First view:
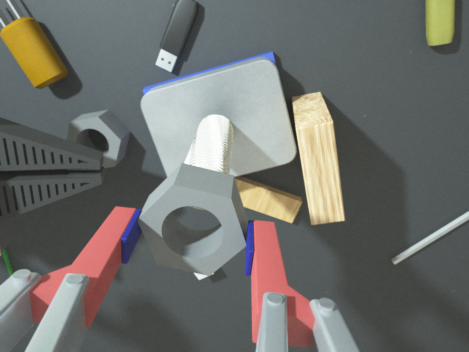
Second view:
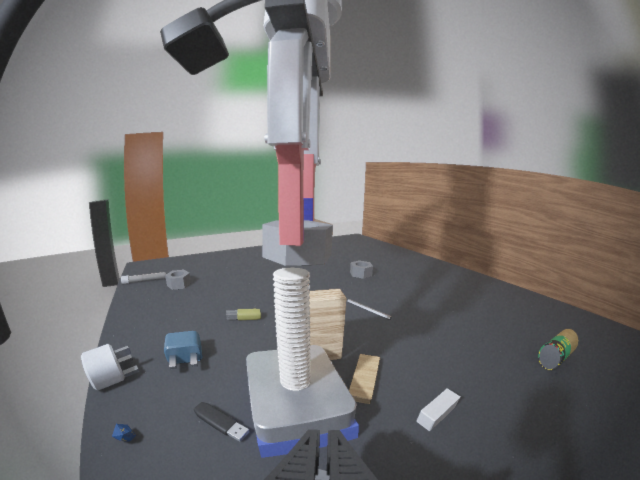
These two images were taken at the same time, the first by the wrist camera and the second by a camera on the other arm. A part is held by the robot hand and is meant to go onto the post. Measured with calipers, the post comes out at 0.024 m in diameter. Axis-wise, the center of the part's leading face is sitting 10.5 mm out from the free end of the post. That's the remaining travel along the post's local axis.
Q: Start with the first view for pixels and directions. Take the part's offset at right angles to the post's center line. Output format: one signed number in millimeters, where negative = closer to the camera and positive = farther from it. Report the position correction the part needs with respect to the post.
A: -4.2
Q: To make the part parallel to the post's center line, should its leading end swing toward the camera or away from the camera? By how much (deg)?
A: away, 3 deg
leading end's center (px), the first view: (198, 206)
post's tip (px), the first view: (202, 188)
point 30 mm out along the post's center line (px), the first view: (194, 220)
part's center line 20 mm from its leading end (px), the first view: (192, 232)
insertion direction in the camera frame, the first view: [0.02, -0.39, 0.92]
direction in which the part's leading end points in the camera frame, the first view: [0.04, -0.43, 0.90]
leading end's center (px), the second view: (297, 256)
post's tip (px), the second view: (291, 272)
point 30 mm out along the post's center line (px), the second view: (290, 225)
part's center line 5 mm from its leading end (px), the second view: (298, 248)
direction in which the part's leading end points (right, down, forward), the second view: [-0.05, 0.98, 0.19]
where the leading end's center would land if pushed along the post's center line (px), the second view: (298, 272)
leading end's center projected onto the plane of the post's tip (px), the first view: (201, 196)
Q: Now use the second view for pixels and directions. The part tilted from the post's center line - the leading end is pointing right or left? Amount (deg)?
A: left, 2 deg
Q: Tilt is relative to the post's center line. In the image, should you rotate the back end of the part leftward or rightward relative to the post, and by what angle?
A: Leftward, 2°
